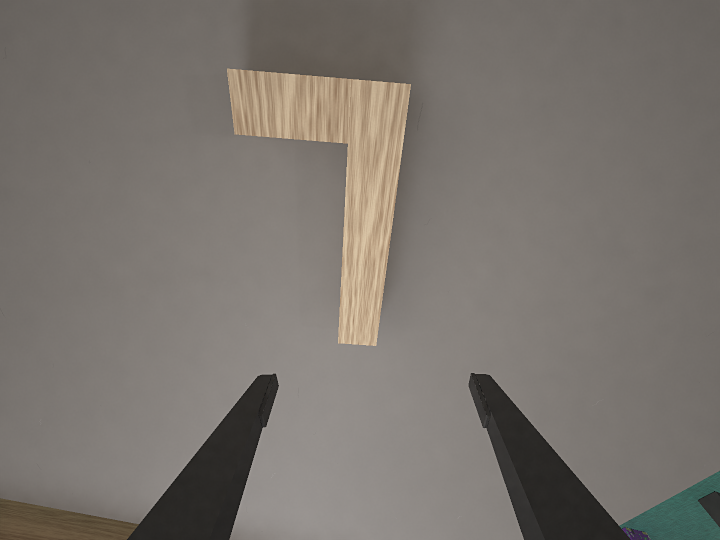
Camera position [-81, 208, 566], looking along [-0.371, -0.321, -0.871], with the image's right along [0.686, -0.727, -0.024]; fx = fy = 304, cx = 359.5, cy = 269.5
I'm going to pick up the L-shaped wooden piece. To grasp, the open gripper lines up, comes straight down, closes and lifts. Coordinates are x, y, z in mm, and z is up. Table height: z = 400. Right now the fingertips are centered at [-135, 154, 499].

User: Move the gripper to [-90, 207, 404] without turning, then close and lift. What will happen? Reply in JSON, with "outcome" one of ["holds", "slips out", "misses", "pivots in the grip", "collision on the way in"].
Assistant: {"outcome": "collision on the way in"}

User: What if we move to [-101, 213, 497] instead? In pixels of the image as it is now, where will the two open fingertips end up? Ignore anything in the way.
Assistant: [151, 167] and [425, 159]

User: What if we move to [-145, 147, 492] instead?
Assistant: [283, 387] and [452, 386]
